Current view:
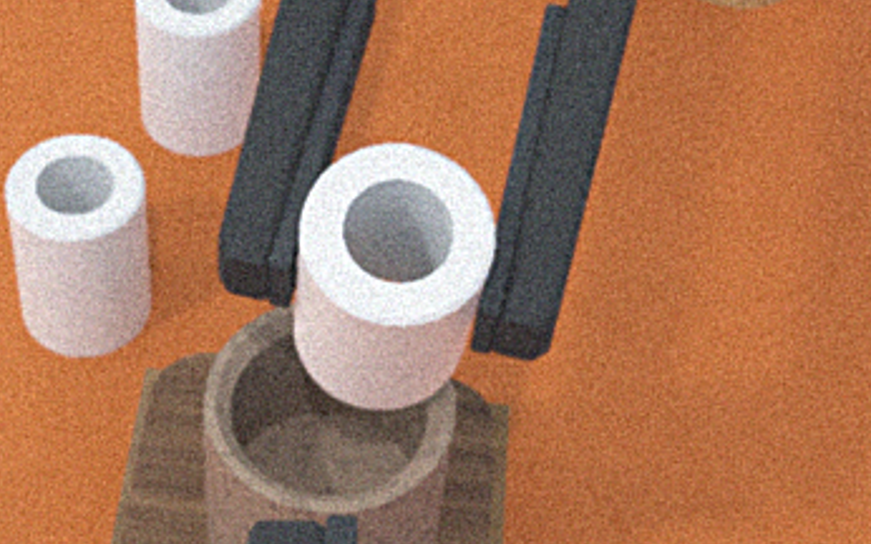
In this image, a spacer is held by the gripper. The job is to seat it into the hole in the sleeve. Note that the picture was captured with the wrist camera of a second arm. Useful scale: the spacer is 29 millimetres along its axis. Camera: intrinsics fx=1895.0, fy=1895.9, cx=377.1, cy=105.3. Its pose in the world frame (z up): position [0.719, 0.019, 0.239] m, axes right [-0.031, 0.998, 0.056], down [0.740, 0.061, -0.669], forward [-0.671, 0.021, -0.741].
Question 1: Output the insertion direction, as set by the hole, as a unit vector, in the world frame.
[0.00, 0.00, -1.00]
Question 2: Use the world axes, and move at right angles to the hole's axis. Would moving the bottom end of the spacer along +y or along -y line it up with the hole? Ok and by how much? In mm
5.1 mm -y
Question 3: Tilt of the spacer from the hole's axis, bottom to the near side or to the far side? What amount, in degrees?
16.1 degrees to the far side
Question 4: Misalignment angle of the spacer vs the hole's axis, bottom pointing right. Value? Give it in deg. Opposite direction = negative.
-1.5
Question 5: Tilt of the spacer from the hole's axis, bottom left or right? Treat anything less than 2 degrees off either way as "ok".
ok
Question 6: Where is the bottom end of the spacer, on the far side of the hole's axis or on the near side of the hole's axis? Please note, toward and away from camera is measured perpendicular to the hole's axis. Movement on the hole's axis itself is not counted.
Far side
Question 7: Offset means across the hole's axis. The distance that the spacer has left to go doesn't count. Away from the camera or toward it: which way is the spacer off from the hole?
away
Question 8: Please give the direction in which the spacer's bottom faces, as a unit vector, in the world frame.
[-0.28, -0.02, -0.96]
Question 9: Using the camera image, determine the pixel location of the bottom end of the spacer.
[380, 326]
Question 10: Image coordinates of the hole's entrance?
[330, 401]
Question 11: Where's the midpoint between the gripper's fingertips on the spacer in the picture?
[380, 310]
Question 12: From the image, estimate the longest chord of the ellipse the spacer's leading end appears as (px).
172
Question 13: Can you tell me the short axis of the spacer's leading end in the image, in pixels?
162
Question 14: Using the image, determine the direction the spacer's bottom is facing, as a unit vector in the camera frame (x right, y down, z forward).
[-0.06, 0.44, 0.90]
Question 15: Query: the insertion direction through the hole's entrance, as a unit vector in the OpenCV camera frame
[-0.06, 0.67, 0.74]
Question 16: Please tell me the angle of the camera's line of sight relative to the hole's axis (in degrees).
33.3
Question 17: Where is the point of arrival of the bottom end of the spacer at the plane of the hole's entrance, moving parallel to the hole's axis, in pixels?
[373, 393]
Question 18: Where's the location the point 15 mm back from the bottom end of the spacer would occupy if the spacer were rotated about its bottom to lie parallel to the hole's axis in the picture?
[388, 245]
